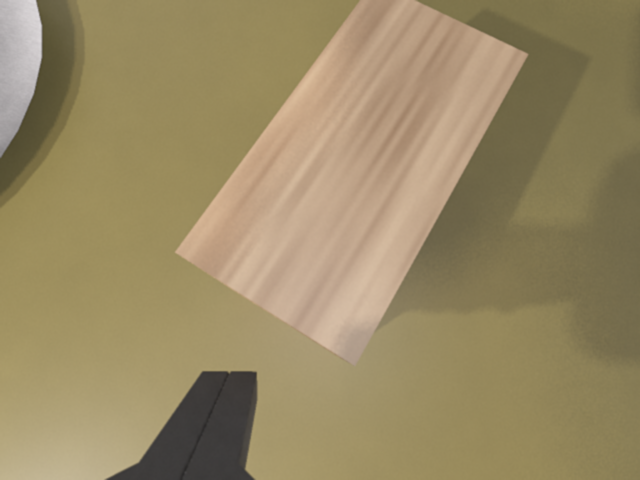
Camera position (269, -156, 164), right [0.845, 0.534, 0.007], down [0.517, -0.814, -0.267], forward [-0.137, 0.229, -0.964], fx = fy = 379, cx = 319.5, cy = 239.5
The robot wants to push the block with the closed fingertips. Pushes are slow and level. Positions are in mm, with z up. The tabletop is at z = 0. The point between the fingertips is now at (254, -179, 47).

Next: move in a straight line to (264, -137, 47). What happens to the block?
It slides, and turns counterclockwise by about 10° (seen from above).

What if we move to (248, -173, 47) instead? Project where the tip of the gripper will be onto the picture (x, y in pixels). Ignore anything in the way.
(224, 356)

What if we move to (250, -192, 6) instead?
(226, 399)

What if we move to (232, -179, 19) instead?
(198, 344)

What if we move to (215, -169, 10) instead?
(186, 300)

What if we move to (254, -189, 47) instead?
(208, 418)
